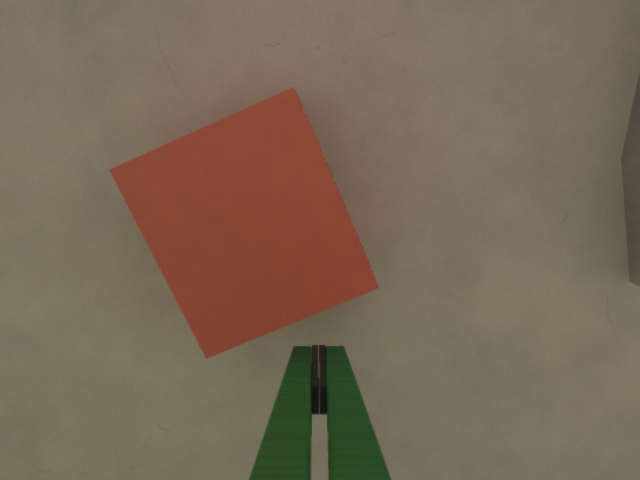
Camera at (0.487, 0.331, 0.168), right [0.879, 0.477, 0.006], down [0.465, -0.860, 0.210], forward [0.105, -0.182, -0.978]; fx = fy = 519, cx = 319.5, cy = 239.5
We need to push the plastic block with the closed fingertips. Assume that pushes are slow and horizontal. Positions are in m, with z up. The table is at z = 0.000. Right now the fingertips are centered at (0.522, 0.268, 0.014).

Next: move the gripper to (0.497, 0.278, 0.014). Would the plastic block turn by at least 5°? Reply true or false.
true

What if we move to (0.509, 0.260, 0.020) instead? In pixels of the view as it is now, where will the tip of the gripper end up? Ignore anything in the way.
(270, 370)

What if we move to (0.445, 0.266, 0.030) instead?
(70, 265)

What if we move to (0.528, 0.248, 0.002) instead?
(306, 397)

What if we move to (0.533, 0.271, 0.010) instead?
(354, 359)
